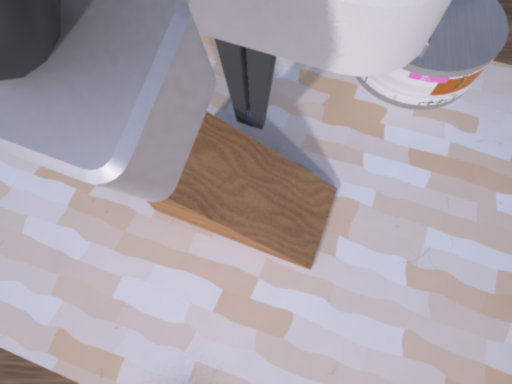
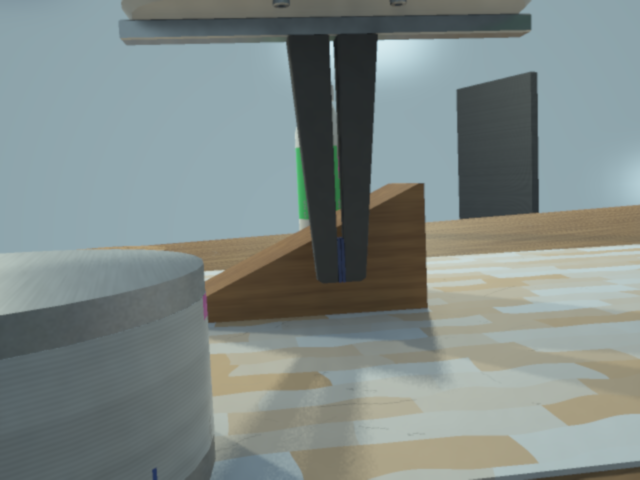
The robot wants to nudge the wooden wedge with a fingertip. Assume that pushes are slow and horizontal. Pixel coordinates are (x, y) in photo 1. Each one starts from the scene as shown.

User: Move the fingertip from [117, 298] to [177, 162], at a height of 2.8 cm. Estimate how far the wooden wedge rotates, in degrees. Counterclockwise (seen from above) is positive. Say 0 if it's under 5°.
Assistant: -22

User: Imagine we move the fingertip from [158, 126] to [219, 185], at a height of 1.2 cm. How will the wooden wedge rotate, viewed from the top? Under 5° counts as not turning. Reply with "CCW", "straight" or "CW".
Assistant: straight

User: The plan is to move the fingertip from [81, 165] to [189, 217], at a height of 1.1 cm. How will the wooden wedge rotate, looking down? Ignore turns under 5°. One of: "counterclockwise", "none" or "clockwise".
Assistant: counterclockwise

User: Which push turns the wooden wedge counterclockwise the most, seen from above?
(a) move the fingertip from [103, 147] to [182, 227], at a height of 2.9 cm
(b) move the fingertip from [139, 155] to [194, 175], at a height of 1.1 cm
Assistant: (a)
